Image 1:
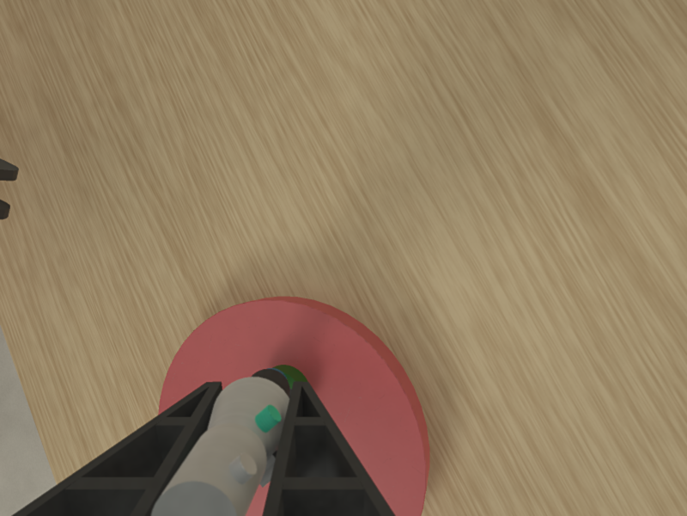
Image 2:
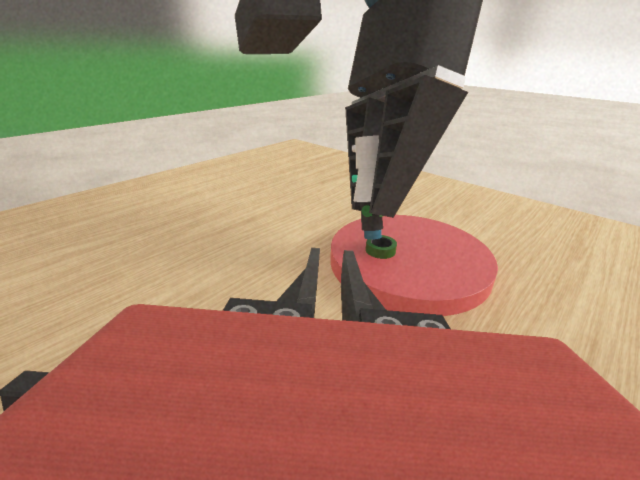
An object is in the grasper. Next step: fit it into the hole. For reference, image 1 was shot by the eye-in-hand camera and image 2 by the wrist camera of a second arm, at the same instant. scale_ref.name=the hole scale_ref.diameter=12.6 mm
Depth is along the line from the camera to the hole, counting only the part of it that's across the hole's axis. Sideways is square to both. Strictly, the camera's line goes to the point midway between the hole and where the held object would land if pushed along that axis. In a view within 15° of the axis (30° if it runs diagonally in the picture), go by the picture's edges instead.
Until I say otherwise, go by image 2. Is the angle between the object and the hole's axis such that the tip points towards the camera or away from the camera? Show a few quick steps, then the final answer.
If it were straight, the object would be seen about 62° from end-on
It's seen about 77° from end-on
Its back end leans 77 - 62 = 15° away from the camera, so its tip points towards the camera
So: towards

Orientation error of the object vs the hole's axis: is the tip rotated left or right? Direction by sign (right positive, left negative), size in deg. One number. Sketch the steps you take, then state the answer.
Tip at (372, 237)
50 mm back along its center line: (368, 157)
If it were straight, that would be at (381, 160)
The difference has a component of 14.6 px left
At about 1.71 px/mm, that's 14.6 / 1.71 = 8.5 mm
Its back end leans asin(8.5 / 50) = 10° that way, so its tip points right
So: +10

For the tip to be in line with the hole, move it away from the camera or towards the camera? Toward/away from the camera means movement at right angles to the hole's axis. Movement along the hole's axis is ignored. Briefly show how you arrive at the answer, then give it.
Image 2: tip at (372, 237), hole at (381, 242)
Image 1: tip at (271, 384), hole at (276, 399)
Let g be the gap along the axis, d the offset away from image 2's camera, and s the offset to the right in image 2
s ≈ -5.8 mm
In image 2 it looks 2.1 mm out along the axis: 0.87 g + 0.48 d + 0.01 s = 2.1
In image 1 it looks -4.9 mm across the axis (down is positive): 0.95 d + 0.32 s = -4.9
Solving: g = 4.2 mm, d = -3.2 mm
So: away
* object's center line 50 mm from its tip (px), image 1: (219, 478)
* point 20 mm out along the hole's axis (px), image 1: (242, 426)
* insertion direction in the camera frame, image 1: [0.32, -0.01, 0.95]
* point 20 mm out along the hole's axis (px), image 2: (385, 214)
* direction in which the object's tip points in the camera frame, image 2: [0.09, 0.97, 0.21]
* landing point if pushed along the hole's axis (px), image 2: (372, 243)
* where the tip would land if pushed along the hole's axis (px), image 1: (277, 380)

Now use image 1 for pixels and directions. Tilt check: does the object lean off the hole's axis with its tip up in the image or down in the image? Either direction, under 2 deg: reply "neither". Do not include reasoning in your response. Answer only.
up
